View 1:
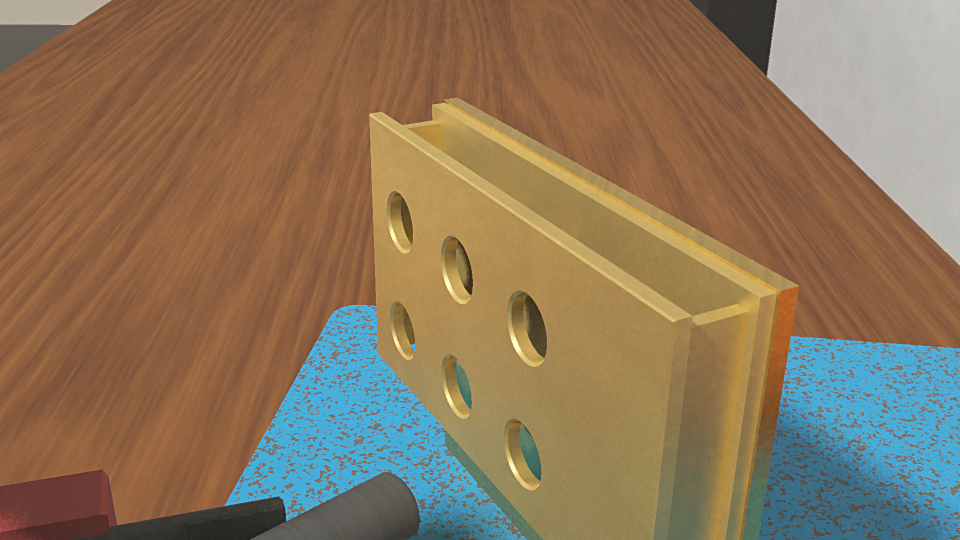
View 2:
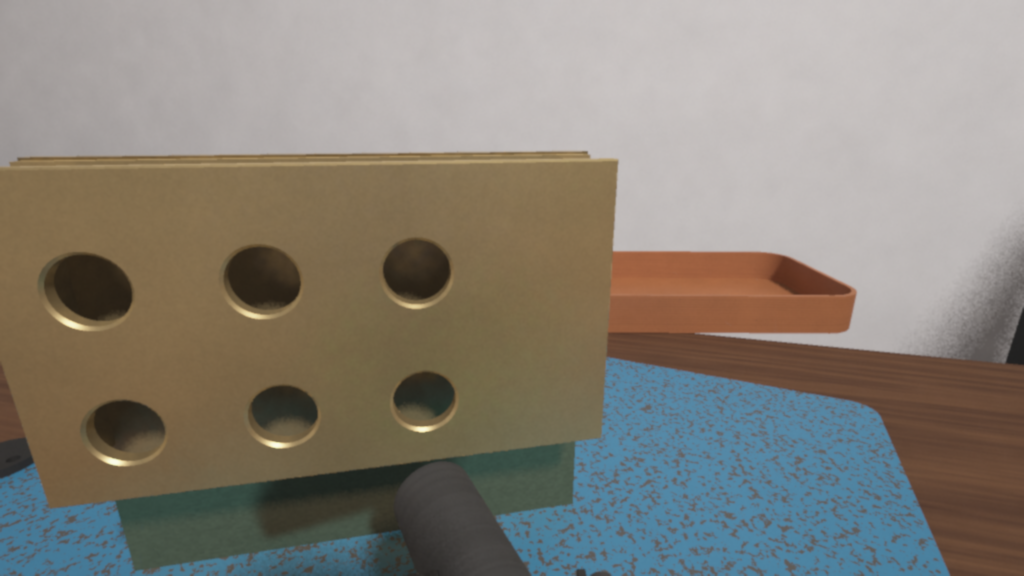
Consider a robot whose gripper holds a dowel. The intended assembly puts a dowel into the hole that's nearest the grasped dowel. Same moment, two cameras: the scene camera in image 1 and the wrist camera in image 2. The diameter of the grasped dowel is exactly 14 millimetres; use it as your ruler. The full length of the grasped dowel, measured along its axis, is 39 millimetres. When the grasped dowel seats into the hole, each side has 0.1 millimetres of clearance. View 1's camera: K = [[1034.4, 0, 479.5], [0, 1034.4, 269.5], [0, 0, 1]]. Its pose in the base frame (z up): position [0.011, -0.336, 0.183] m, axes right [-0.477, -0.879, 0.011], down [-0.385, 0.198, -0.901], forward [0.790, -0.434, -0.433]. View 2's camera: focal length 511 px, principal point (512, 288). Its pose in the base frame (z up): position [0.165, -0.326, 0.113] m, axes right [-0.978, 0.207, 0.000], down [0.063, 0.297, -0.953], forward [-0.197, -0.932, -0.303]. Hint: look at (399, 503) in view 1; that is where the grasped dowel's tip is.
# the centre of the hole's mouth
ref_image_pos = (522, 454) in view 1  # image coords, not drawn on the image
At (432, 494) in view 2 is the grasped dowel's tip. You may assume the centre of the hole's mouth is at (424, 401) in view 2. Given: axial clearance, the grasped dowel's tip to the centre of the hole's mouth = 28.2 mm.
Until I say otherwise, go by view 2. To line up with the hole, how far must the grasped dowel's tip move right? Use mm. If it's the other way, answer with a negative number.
0.3
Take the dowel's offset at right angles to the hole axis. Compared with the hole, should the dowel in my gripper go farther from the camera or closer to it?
It should go closer to the camera.
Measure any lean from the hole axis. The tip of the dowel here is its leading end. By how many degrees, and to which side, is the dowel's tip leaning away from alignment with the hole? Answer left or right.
14.3 degrees, left
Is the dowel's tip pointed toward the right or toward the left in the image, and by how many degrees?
Toward the left, 14.3°
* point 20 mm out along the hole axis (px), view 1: (436, 481)
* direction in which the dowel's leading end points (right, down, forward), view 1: [0.73, -0.28, 0.62]
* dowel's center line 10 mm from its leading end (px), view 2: (451, 533)
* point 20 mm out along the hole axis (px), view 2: (429, 454)
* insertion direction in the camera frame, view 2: [-0.21, -0.30, 0.93]
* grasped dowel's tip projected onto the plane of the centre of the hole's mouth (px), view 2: (424, 411)
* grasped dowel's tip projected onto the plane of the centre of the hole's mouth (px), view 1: (521, 463)
